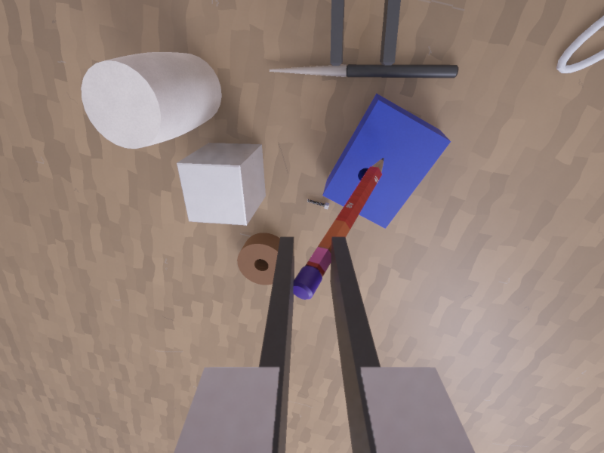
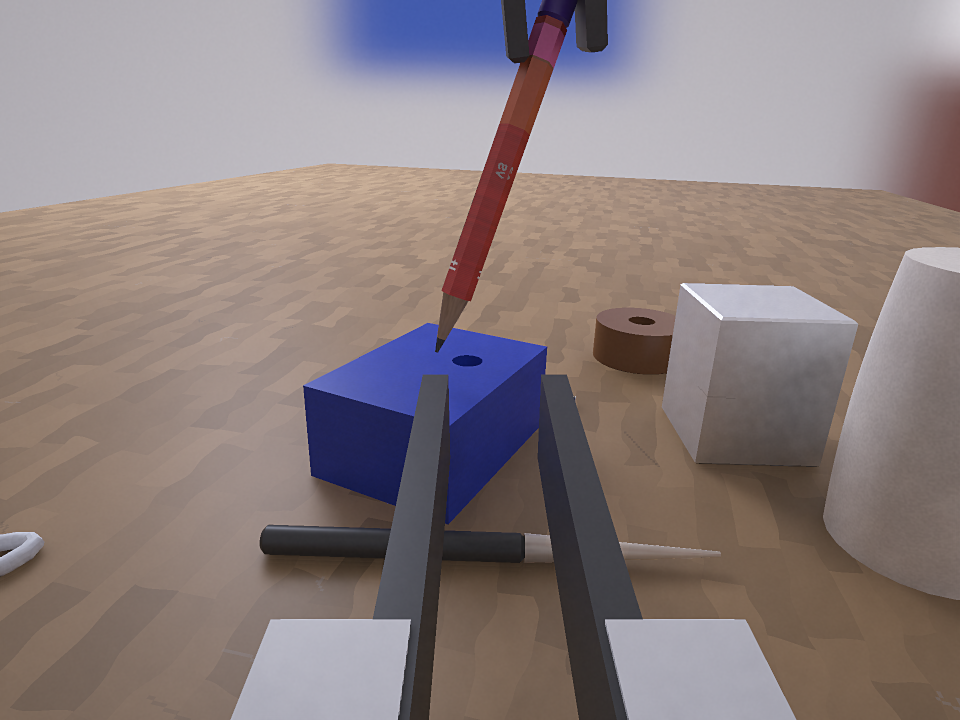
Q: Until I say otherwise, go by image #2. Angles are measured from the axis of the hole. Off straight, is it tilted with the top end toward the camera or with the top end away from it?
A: Top away

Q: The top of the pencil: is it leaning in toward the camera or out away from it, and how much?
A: Out away from the camera, 12 degrees

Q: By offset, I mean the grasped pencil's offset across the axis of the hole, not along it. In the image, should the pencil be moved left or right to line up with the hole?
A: Right

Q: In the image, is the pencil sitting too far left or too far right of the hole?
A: Left

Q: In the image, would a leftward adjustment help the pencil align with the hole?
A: No

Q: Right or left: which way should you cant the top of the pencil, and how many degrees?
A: Left, 19 degrees

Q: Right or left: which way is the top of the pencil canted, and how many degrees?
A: Right, 19 degrees

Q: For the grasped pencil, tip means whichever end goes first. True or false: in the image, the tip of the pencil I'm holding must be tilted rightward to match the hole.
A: True

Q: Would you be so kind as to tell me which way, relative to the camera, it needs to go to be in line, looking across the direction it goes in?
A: Away from the camera

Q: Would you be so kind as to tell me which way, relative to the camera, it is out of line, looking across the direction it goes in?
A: Toward the camera

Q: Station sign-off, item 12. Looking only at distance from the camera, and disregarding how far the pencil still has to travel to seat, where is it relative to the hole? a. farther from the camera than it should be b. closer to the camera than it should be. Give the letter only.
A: b
